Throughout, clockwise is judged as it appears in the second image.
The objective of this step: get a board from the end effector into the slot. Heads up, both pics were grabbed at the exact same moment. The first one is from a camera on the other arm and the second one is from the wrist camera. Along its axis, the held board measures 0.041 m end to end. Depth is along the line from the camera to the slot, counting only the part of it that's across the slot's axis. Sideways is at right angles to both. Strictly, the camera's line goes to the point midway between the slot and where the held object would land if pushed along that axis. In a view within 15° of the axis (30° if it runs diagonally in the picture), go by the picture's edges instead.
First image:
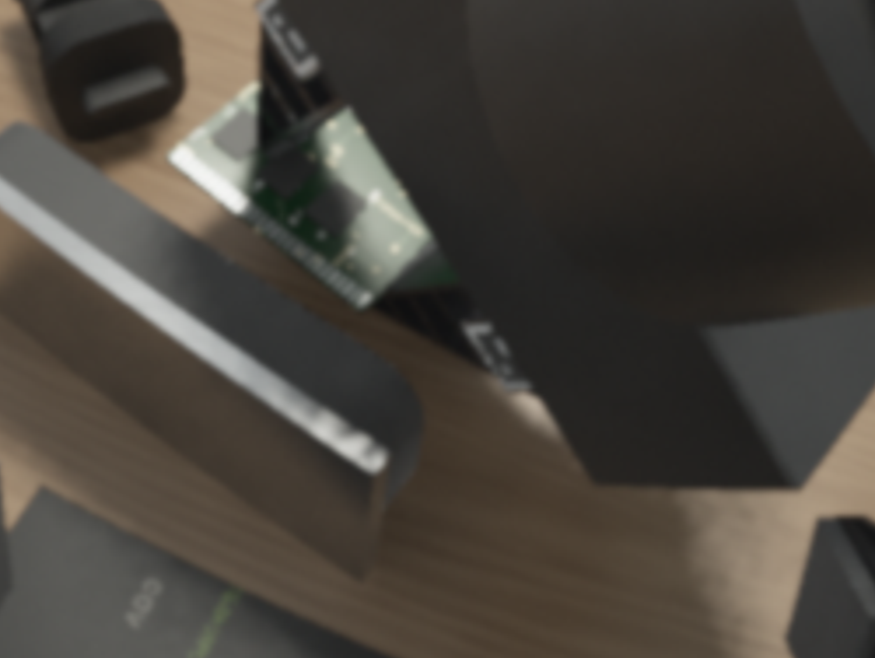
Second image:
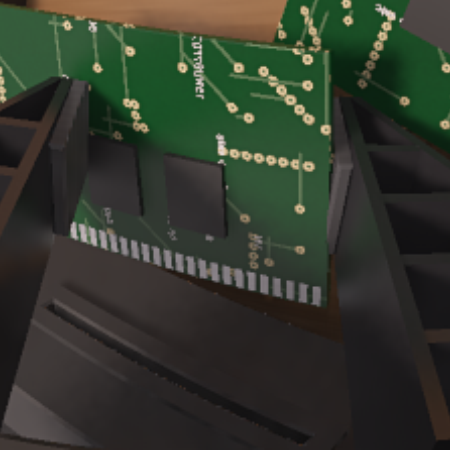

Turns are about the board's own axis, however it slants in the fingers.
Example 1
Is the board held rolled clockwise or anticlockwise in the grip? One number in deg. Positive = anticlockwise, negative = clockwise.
-26
